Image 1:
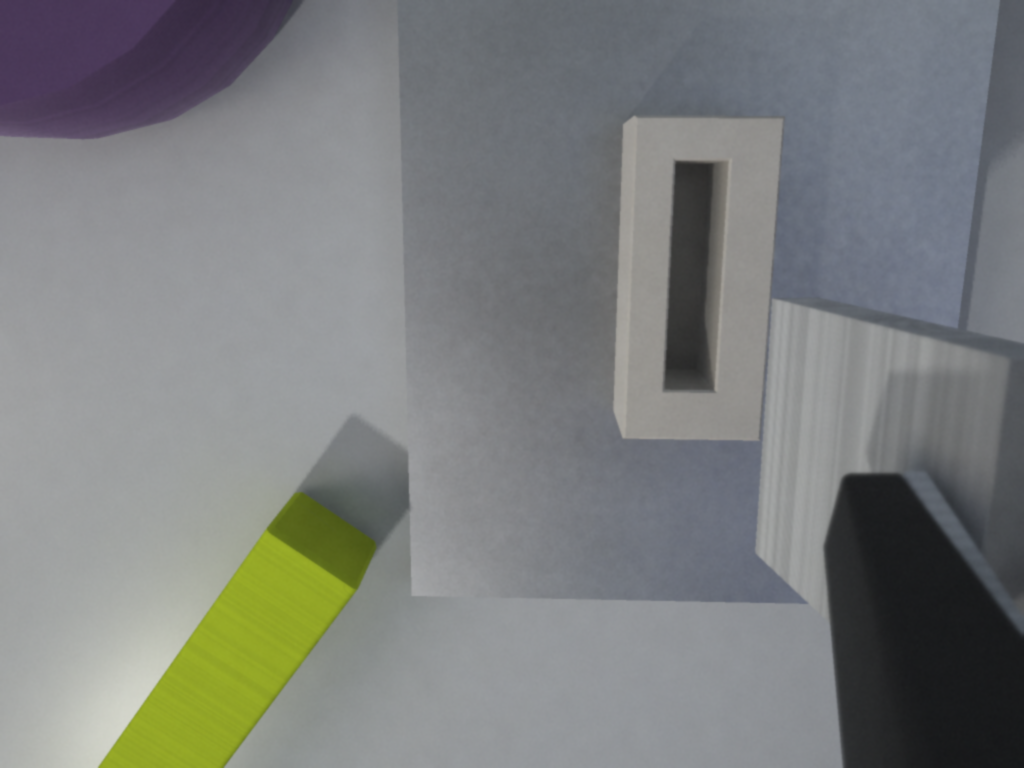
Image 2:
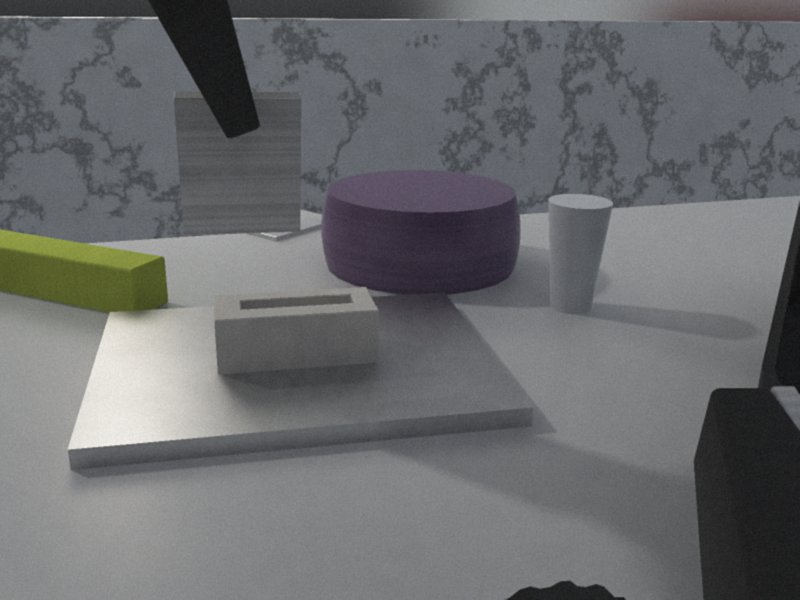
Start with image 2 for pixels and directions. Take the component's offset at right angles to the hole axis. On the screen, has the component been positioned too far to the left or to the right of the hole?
It has been positioned too far to the left.
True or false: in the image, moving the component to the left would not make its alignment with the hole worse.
False
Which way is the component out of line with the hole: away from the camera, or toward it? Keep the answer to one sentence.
It is out of line toward the camera.
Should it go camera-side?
No.
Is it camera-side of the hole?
Yes.
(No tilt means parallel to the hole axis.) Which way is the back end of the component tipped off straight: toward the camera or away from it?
The back end is tipped toward the camera.
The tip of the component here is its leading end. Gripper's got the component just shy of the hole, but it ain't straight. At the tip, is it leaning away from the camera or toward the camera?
Away
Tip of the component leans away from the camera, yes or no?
Yes
